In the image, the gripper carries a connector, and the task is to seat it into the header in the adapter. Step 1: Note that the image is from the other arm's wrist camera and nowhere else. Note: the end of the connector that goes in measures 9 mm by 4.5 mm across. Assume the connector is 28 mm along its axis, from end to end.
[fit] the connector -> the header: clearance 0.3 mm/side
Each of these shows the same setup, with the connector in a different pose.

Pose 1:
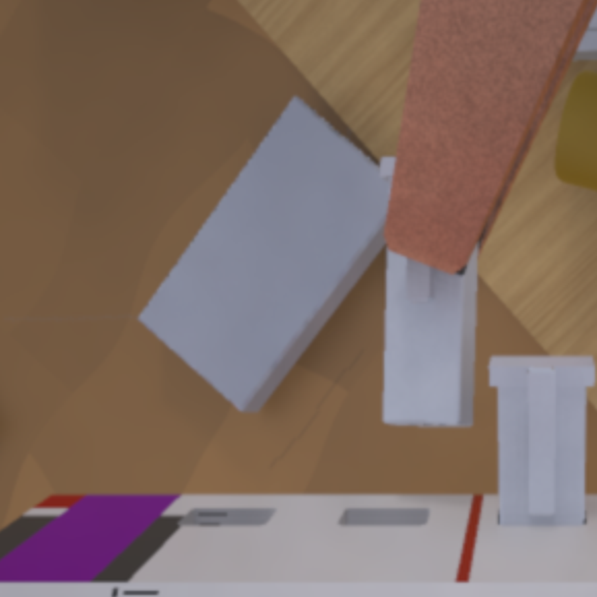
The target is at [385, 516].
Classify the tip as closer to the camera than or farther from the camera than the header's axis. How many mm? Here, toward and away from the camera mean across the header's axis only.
Farther, 3.6 mm
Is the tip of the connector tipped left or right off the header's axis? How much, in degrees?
Left, 5°
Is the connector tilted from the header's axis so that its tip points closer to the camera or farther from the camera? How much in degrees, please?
Closer, 19°
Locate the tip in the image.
[428, 425]

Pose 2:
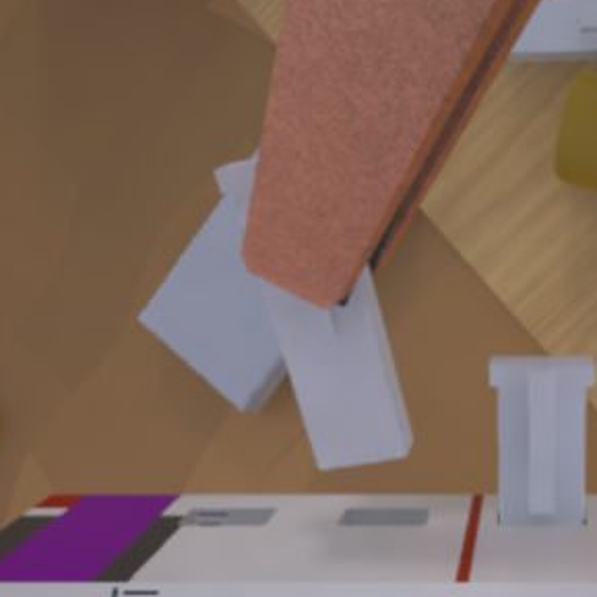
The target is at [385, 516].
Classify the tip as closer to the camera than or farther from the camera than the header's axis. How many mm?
Closer, 5.5 mm
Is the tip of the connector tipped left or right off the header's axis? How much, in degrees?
Right, 11°
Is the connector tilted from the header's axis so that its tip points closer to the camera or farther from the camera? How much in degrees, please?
Farther, 3°
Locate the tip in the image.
[367, 456]

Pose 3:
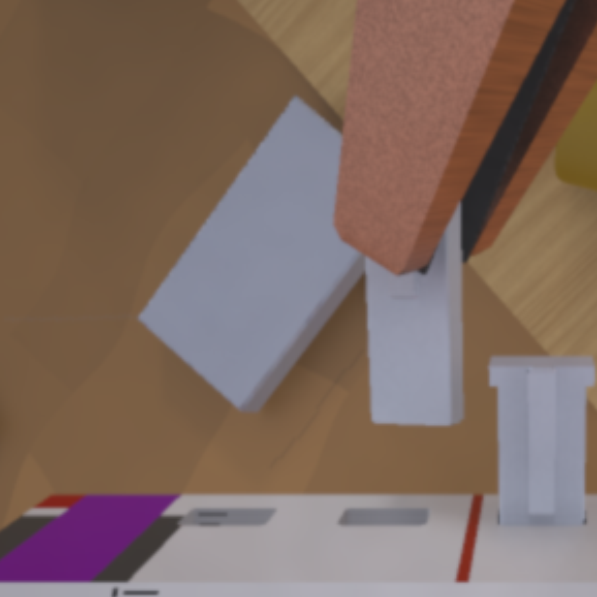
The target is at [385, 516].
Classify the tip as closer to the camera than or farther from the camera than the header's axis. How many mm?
Farther, 1.6 mm
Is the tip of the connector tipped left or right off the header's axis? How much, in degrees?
Left, 2°
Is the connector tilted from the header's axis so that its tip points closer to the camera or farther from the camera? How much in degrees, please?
Closer, 9°
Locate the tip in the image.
[418, 422]

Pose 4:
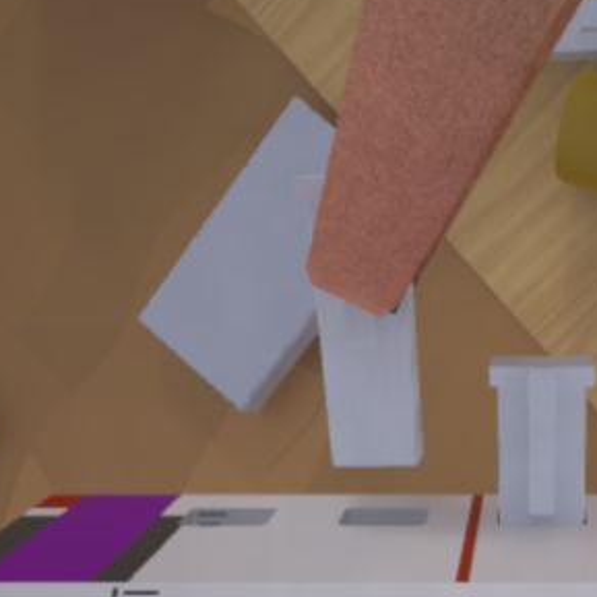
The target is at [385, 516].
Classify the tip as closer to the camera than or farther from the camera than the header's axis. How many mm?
0.0 mm
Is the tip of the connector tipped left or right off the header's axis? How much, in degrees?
Right, 1°
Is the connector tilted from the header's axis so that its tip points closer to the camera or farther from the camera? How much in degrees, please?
0°
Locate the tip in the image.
[378, 460]

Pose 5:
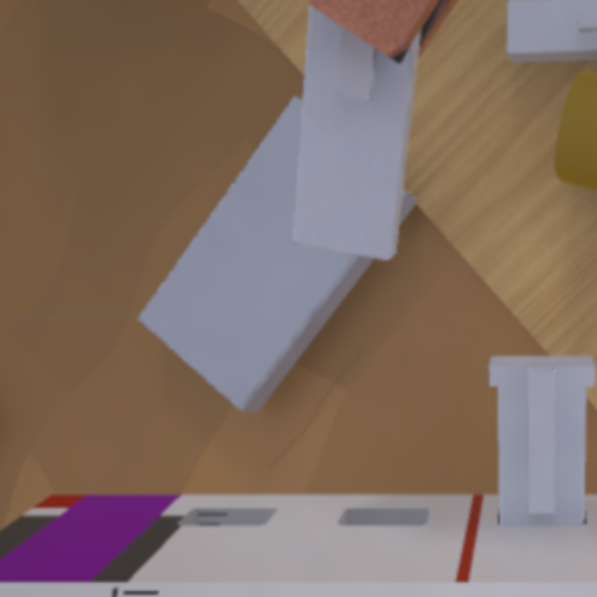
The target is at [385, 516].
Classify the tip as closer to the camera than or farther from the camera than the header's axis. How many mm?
Closer, 3.4 mm
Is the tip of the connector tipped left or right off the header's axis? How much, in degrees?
Left, 10°
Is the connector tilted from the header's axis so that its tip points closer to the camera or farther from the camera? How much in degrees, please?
Farther, 2°
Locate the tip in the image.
[345, 250]

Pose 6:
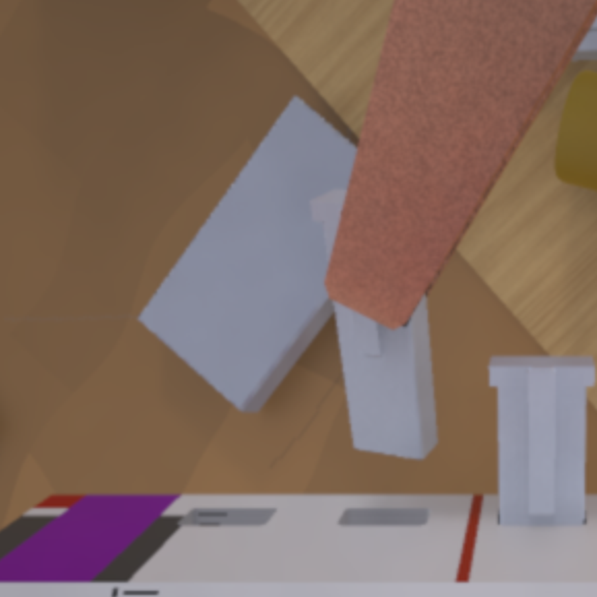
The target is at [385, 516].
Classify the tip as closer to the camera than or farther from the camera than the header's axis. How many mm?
Farther, 10.3 mm
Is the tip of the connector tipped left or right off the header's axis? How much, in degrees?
Right, 2°
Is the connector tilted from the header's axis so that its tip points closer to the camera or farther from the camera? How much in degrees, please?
Farther, 11°
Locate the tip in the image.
[396, 446]

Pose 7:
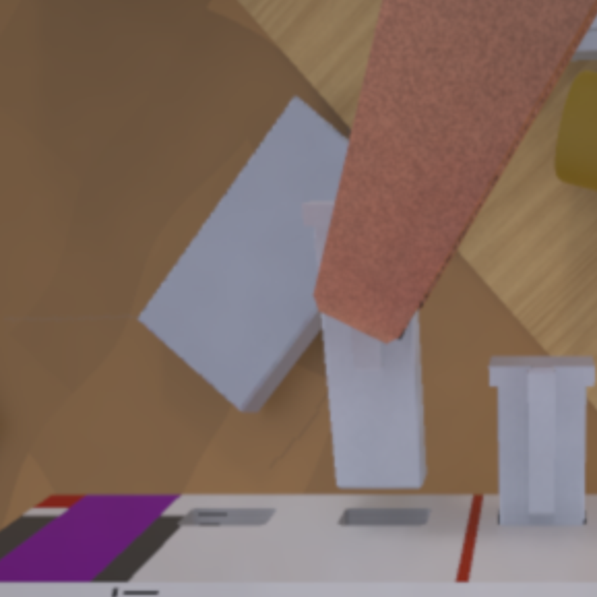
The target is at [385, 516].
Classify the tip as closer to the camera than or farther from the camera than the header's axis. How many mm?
0.0 mm
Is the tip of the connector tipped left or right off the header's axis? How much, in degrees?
0°
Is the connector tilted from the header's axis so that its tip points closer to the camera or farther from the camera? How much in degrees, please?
0°
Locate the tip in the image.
[382, 482]

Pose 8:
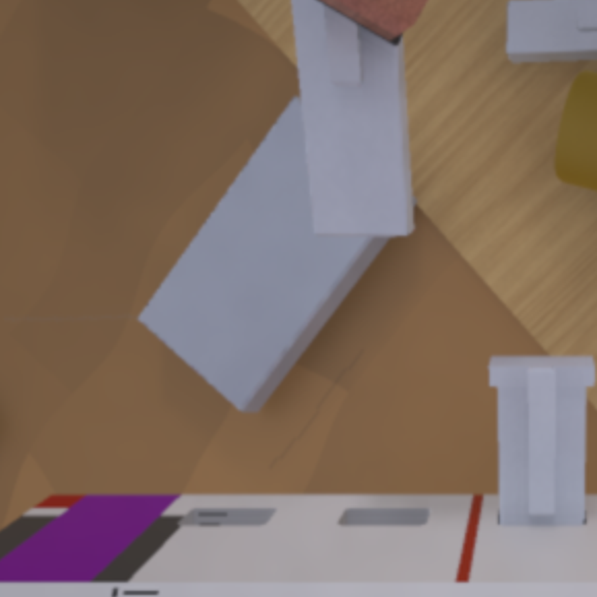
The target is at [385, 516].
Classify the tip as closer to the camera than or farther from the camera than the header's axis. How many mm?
0.0 mm
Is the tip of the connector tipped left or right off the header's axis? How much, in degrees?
0°
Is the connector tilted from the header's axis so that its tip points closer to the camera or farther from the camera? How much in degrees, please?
0°
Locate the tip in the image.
[365, 234]
